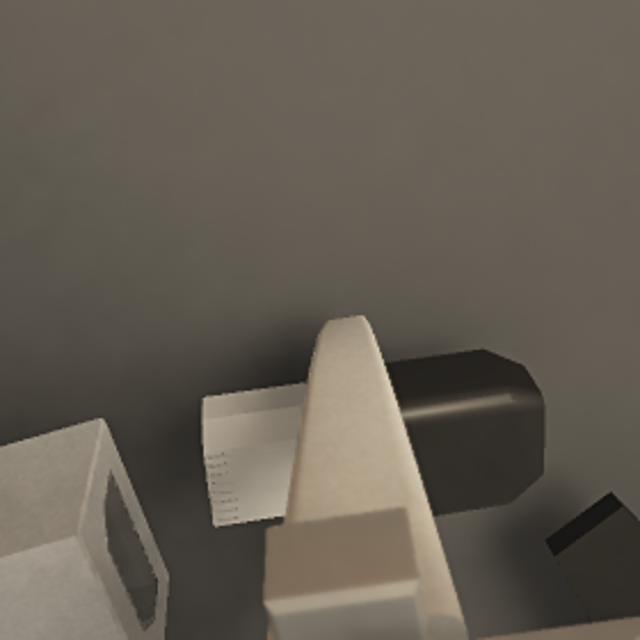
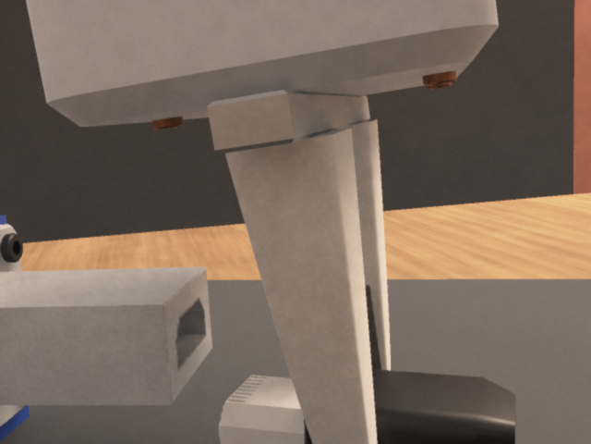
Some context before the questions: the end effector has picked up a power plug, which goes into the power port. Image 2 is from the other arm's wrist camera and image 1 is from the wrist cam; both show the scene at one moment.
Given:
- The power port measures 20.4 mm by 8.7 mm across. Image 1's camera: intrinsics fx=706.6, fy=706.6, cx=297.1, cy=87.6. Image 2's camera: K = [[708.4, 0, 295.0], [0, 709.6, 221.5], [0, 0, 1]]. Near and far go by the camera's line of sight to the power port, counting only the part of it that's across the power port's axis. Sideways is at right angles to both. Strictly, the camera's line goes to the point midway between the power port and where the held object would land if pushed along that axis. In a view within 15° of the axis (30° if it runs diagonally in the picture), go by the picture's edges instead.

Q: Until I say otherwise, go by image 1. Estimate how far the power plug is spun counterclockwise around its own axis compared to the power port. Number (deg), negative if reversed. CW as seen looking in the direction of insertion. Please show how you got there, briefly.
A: Across its leading end, its midline runs from [201, 416] to [215, 519]
Matched to the power port, that would run from [201, 416] to [215, 519]
So it's rolled about 0°
Answer: 0
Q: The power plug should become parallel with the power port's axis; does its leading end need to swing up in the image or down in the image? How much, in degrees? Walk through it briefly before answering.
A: Leading end at [208, 469]
50 mm back along its center line: [514, 421]
If it were straight, that would be at [512, 380]
The difference has a component of 40.1 px down in the image
At about 6.97 px/mm, that's 40.1 / 6.97 = 5.8 mm
Its tail end leans asin(5.8 / 50) = 7° that way, so its leading end points up in the image
Answer: 7 deg down
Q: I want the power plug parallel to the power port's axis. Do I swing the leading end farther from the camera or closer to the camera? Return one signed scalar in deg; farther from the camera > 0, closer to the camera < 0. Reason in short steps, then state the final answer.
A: If it were straight, the power plug would be seen about 78° from end-on
It's seen about 86° from end-on
Its tail end leans 86 - 78 = 8° farther from the camera, so its leading end points closer to the camera
Answer: 8
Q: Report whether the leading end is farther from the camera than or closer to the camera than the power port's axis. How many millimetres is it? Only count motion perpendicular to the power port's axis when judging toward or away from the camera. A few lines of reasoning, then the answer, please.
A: Image 1: leading end at [208, 469], power port at [130, 557]
Image 2: leading end at [238, 407], power port at [191, 329]
Let g be the gap along the axis, d the offset away from image 1's camera, and s the offset downward in image 1
s ≈ -8.1 mm
In image 1 it looks 13.1 mm out along the axis: 0.95 g + 0.31 d + 0.01 s = 13.1
In image 2 it looks 15.6 mm across the axis (down is positive): 0.89 d - 0.45 s = 15.6
Solving: g = 9.5 mm, d = 13.4 mm
Answer: 13.4 mm farther
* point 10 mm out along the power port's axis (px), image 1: [202, 536]
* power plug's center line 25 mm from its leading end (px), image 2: [361, 419]
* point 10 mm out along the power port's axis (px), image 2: [239, 328]
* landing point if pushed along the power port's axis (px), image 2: [192, 407]
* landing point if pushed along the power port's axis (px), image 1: [149, 486]
